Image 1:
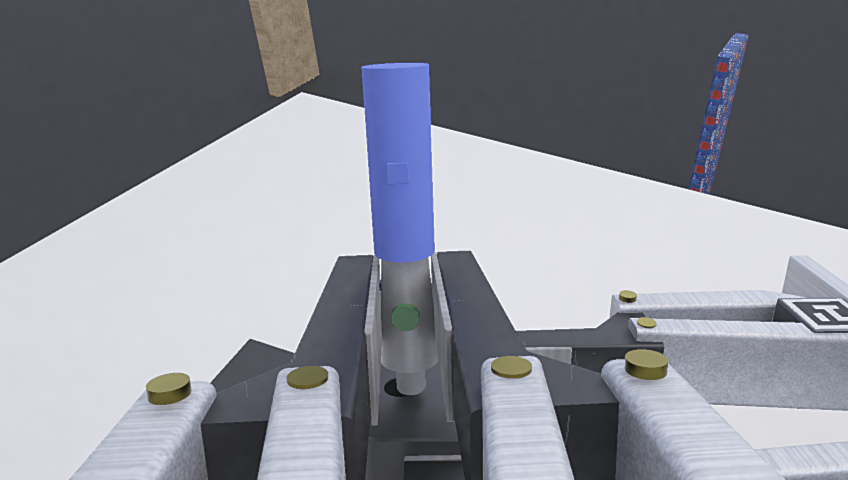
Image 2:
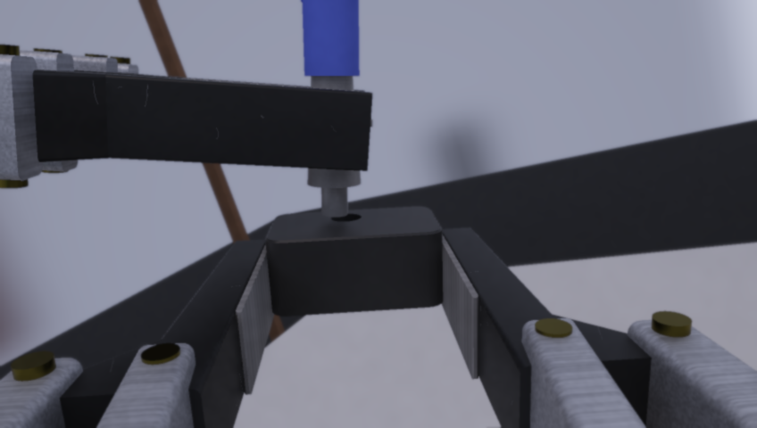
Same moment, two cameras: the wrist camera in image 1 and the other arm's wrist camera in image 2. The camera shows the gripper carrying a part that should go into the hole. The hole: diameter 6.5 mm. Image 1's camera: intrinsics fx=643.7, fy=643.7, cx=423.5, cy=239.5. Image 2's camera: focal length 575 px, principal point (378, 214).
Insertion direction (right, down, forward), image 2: [0.04, 0.97, 0.26]
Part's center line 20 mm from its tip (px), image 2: (332, 120)
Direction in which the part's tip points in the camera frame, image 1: [0.04, 0.94, 0.33]
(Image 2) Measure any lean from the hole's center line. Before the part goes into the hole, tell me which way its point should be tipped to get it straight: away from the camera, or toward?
Away
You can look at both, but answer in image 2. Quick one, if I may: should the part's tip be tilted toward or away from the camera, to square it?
Away
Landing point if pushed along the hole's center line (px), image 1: (411, 393)
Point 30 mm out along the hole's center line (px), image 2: (337, 78)
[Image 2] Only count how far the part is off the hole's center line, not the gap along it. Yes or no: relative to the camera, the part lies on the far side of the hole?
No
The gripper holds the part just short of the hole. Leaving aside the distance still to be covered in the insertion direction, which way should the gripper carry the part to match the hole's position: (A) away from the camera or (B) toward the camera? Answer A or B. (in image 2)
A
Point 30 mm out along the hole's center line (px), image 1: (397, 251)
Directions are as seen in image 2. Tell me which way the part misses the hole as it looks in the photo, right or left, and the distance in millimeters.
Left, 2.4 millimeters
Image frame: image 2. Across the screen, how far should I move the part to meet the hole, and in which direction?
2.4 mm to the right
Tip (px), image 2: (334, 214)
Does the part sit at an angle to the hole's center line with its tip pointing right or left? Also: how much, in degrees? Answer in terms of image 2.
2° left
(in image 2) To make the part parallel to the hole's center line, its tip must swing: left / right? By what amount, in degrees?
2° right
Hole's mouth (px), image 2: (346, 217)
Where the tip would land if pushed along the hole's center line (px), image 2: (335, 221)
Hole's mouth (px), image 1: (399, 387)
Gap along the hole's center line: 1.5 mm
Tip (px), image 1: (411, 387)
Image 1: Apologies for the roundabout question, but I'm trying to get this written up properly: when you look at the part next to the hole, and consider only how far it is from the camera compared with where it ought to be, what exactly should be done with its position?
Move it farther from the camera
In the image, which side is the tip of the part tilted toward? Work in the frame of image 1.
Right
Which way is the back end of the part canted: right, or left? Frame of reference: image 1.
It's canted left.
